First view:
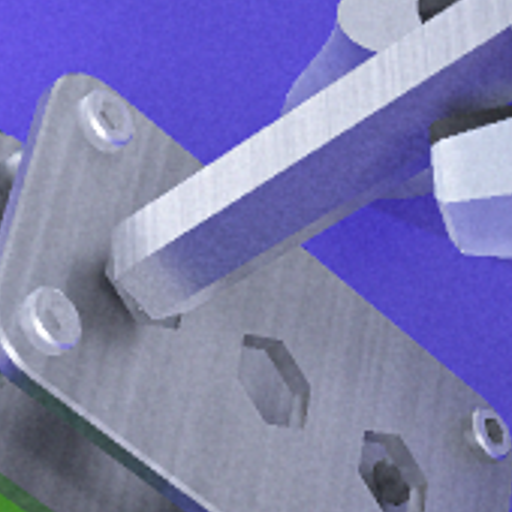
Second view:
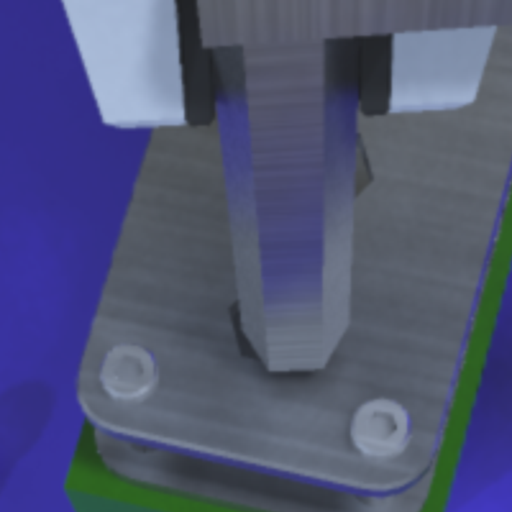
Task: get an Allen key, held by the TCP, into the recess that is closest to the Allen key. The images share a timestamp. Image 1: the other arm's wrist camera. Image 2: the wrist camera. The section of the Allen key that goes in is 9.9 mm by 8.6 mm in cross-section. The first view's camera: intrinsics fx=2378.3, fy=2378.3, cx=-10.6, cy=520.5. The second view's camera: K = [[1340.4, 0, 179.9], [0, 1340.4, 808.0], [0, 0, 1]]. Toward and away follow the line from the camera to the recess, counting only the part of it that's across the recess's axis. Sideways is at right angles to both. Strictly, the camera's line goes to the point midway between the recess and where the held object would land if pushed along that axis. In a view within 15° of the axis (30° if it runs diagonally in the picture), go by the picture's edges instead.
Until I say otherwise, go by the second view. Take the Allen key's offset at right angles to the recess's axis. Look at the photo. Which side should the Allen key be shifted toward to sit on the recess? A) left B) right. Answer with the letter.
A
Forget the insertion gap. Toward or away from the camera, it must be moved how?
Away from the camera
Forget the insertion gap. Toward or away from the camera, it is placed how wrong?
Too much toward the camera
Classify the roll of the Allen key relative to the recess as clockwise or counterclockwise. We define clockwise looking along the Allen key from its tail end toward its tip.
Counterclockwise
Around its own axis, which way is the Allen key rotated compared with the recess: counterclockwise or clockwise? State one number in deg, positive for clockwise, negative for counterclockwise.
-16.1
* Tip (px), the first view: [146, 273]
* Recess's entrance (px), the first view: [147, 280]
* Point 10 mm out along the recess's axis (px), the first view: [227, 230]
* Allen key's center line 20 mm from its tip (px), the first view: [315, 166]
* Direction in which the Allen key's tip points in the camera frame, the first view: [-0.63, 0.36, 0.69]
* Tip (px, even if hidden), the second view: [295, 330]
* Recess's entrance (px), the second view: [279, 319]
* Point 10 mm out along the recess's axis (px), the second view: [275, 262]
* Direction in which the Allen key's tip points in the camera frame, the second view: [0.10, 0.15, 0.98]
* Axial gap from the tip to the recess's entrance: 2.5 mm
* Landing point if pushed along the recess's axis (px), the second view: [295, 343]
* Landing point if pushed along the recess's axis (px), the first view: [126, 285]
